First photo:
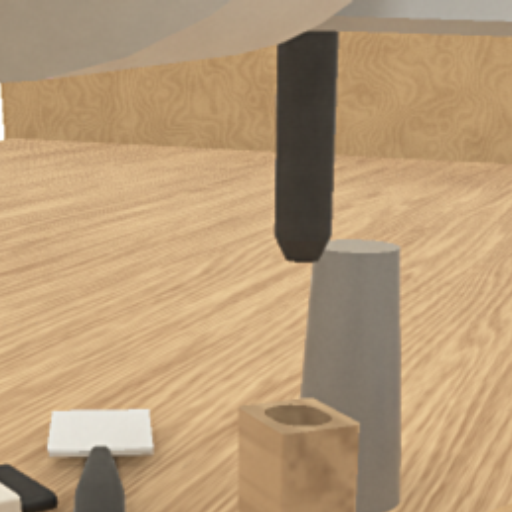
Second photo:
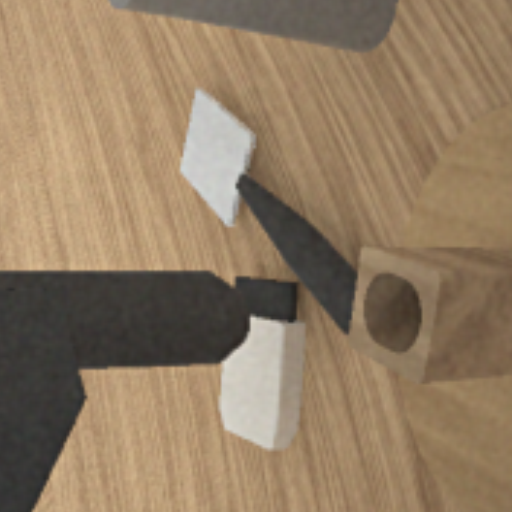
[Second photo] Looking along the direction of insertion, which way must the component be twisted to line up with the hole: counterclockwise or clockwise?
counterclockwise

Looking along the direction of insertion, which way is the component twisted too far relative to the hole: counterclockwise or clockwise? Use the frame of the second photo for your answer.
clockwise

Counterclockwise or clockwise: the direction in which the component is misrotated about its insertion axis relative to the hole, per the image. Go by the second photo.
clockwise
